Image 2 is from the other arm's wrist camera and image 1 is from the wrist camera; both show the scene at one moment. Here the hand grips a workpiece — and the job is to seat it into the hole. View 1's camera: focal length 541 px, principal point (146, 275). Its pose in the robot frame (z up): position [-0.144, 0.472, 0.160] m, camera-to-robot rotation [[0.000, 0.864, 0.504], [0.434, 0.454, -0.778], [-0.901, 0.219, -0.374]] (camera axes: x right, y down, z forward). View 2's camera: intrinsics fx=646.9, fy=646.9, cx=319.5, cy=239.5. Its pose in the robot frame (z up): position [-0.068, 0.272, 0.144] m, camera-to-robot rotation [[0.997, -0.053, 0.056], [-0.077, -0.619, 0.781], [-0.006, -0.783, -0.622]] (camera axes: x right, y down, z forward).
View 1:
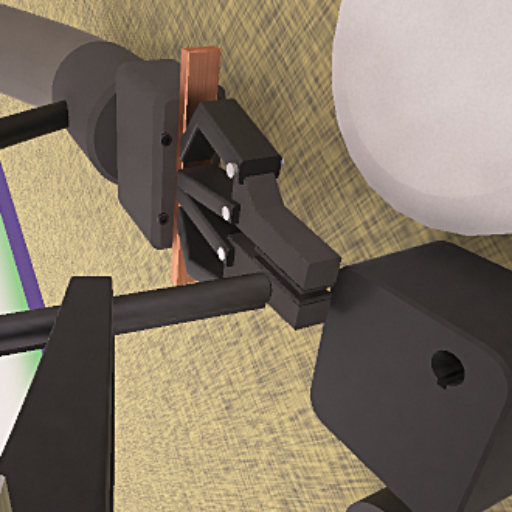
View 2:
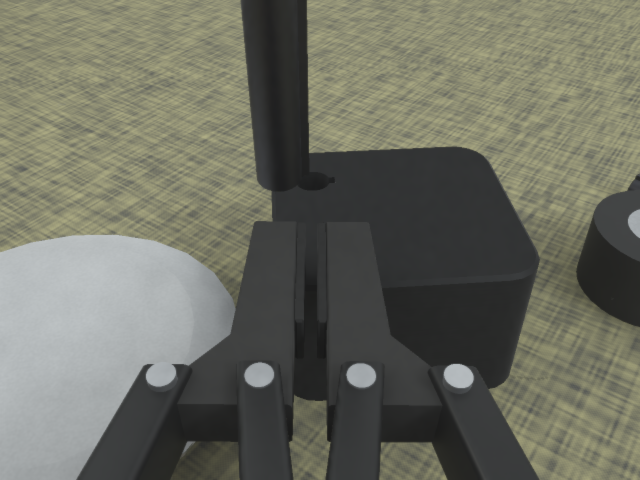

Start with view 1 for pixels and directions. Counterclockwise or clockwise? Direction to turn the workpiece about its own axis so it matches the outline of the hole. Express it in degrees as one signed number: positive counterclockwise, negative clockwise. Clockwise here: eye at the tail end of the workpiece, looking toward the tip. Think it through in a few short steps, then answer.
Across its tip, its midline runs from (265, 301) to (265, 272)
Matched to the hole, that would run from (263, 300) to (267, 273)
So it's rolled about 12° counterclockwise
Answer: -12
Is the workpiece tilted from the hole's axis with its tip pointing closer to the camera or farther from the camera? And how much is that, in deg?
closer, 6°
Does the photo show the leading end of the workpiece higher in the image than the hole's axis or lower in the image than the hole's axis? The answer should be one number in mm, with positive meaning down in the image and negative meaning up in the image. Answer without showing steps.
-33.5
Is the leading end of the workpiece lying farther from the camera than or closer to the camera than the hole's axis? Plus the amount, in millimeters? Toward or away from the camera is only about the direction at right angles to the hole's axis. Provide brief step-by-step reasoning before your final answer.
View 1: tip at (265, 287), hole at (447, 368)
View 2: tip at (279, 178), hole at (312, 181)
Let g be the gap along the axis, d the offset away from view 1's camera, and s the offset downward in view 1
s ≈ -33.5 mm
In view 1 it looks 29.0 mm out along the axis: 0.69 g + 0.71 d + 0.12 s = 29.0
In view 2 it looks 0.5 mm out along the axis: 0.84 g - 0.36 d + 0.41 s = 0.5
Solving: g = 26.0 mm, d = 21.2 mm
Answer: farther, 21.2 mm
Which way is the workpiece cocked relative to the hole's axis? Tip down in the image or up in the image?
down
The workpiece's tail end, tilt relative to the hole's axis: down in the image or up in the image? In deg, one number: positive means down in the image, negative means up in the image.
-6
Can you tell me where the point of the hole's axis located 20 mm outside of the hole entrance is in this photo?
(386, 393)
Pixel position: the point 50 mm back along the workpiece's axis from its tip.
(82, 318)
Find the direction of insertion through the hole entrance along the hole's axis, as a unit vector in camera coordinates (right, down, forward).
[0.90, -0.22, 0.37]
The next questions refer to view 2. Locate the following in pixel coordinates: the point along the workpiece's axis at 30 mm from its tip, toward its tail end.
(270, 31)
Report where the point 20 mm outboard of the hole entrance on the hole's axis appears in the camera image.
(311, 111)
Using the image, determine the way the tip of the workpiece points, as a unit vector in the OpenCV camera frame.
[0.00, 0.69, 0.73]
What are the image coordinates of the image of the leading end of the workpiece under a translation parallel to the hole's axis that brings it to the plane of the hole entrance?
(285, 282)
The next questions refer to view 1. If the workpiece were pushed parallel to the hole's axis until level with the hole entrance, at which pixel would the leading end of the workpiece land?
(339, 266)
